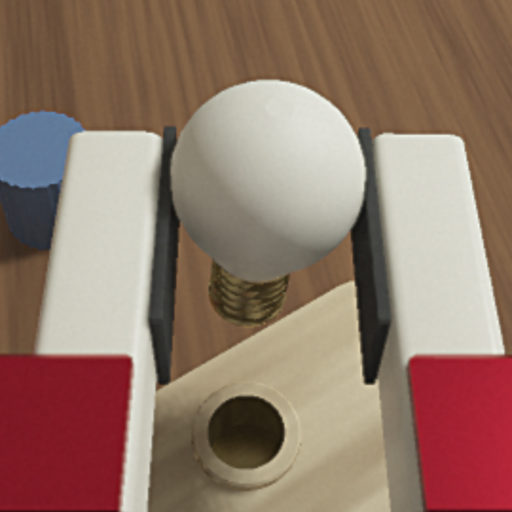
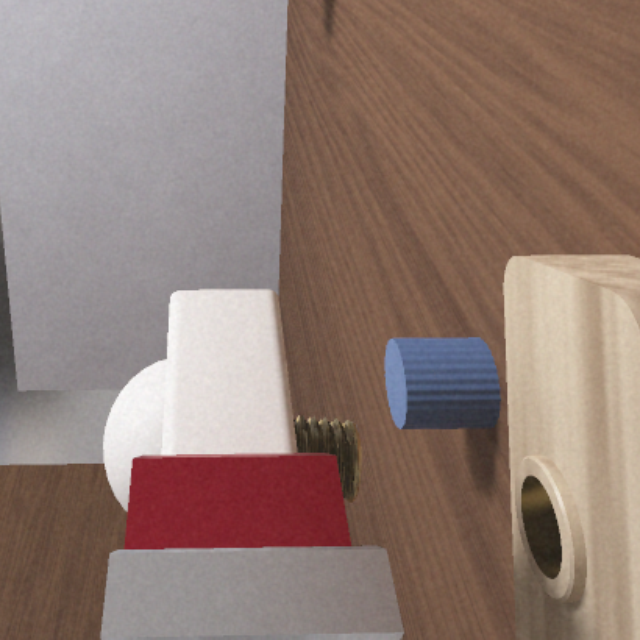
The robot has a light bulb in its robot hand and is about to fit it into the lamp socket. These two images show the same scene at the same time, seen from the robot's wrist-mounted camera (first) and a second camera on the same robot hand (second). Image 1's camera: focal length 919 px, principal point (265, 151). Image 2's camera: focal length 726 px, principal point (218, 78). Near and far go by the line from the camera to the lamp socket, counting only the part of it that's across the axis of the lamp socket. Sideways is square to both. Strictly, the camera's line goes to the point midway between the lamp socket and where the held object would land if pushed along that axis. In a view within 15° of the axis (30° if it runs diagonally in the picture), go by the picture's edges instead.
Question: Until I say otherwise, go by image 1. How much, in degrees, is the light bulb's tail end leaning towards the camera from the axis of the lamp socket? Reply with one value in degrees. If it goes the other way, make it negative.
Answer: -4
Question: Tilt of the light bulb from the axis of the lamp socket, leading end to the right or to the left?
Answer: Left
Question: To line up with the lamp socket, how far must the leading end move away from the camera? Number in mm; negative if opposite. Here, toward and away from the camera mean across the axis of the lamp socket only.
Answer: -10.6
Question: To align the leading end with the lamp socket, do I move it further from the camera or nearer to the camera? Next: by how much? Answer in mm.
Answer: 10.6 mm nearer
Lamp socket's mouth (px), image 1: (246, 431)
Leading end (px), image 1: (246, 296)
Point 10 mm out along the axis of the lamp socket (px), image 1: (246, 405)
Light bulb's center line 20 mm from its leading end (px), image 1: (261, 212)
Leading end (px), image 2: (353, 461)
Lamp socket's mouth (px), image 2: (540, 525)
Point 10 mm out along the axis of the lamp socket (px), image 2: (472, 526)
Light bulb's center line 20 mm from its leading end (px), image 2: (229, 447)
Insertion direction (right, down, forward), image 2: [1.00, 0.00, 0.02]
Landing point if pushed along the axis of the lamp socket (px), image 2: (512, 459)
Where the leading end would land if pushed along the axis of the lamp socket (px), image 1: (245, 372)
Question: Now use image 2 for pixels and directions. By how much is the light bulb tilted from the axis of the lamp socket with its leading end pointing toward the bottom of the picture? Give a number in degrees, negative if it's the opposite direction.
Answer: 6
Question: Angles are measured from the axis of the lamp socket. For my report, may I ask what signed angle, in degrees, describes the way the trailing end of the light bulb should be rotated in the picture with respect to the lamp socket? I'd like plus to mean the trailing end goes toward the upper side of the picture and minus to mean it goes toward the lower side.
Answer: -6°
